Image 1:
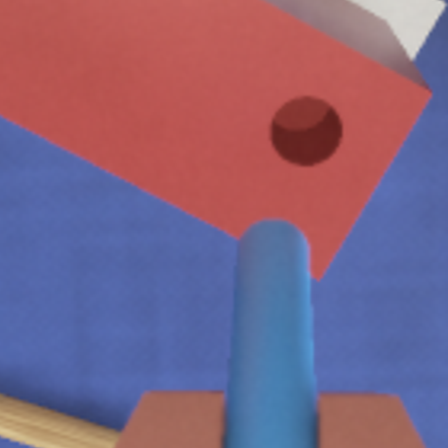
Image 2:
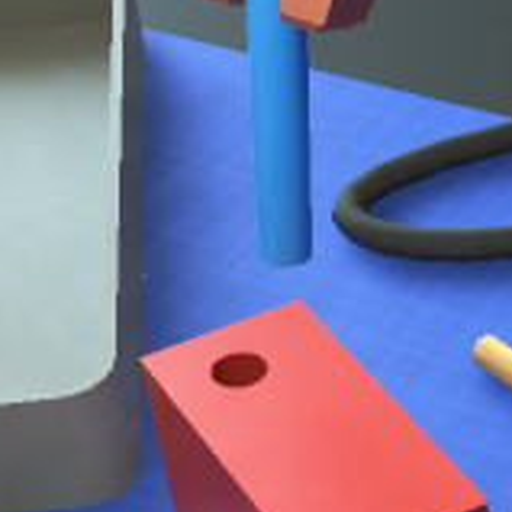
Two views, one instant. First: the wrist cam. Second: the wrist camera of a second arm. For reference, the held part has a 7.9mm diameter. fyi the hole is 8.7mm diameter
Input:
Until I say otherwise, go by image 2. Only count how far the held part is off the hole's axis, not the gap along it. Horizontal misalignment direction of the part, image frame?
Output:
right
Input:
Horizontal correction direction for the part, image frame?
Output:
left
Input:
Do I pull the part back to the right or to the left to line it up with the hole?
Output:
left
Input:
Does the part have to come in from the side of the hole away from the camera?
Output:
Yes
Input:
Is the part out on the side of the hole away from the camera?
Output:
Yes
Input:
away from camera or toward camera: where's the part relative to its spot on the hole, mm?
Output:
away from camera, 3.8 mm
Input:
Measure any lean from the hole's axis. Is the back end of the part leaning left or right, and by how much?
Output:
Right, 5°
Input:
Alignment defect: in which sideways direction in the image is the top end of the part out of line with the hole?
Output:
Right
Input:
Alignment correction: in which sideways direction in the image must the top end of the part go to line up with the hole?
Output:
Left
